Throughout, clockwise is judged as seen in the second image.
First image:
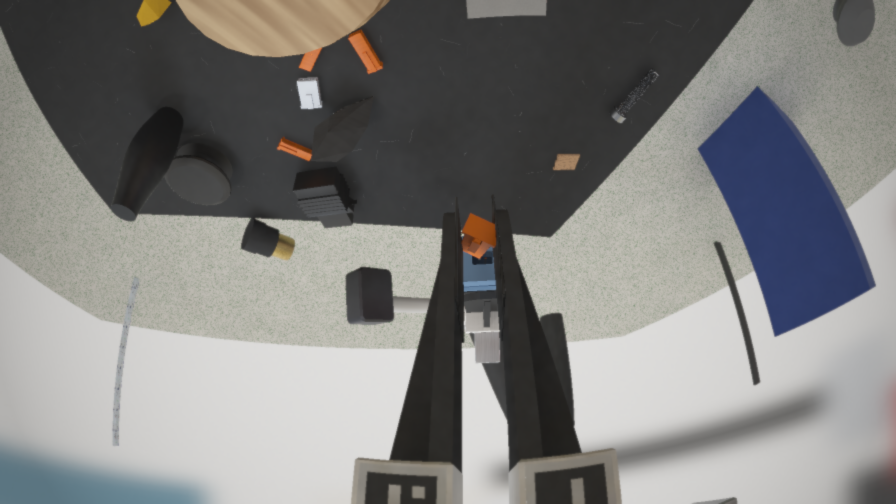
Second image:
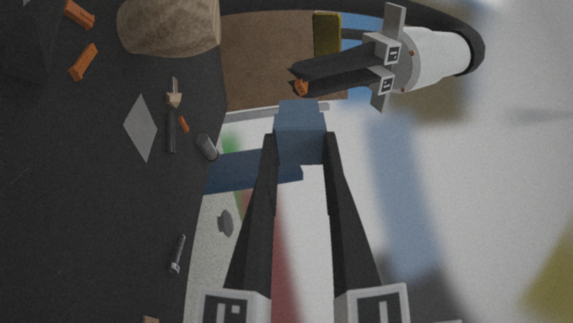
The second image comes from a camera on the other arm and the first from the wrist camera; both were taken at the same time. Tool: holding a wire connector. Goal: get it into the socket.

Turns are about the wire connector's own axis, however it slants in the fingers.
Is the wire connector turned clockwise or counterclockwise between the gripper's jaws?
counterclockwise
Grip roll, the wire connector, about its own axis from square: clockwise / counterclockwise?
counterclockwise
